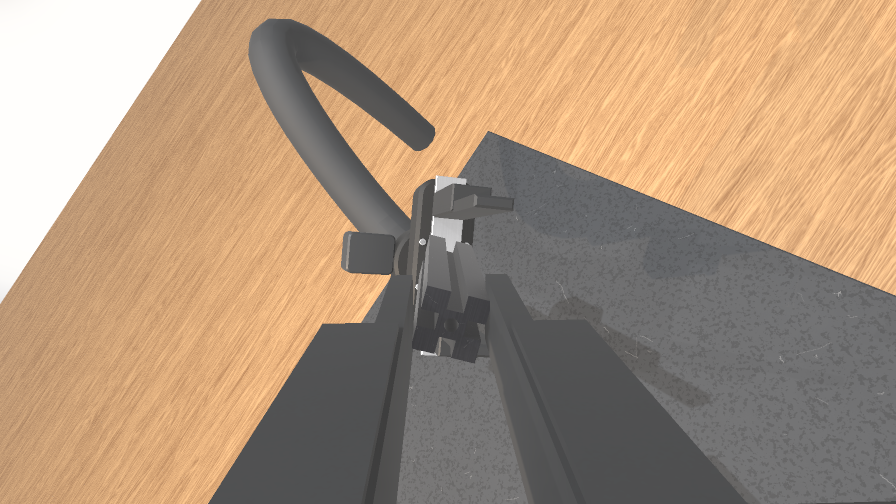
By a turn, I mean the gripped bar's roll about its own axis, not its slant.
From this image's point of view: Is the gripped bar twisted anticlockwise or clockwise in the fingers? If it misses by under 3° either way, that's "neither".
clockwise
